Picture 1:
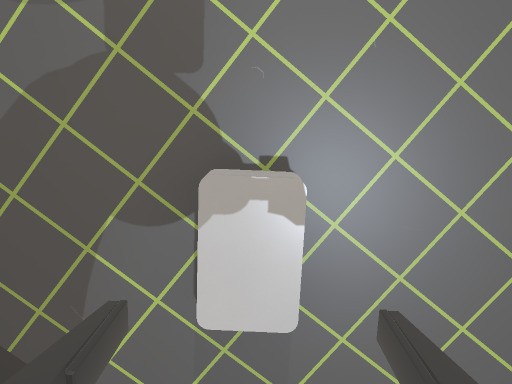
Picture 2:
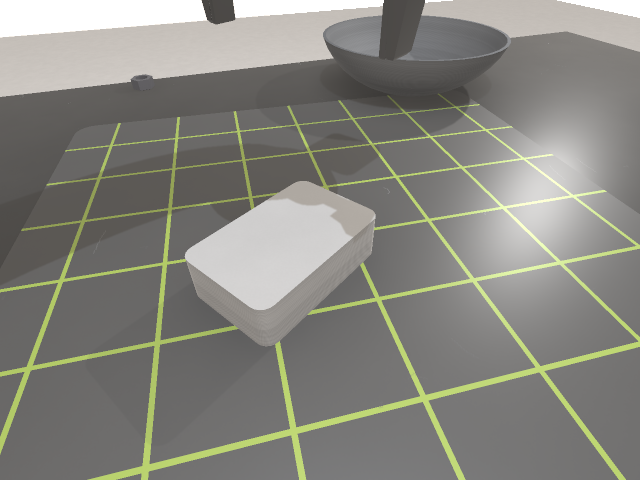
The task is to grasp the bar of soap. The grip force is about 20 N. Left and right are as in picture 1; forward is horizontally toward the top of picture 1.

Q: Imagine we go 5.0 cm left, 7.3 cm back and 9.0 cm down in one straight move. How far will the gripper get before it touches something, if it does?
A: All the way
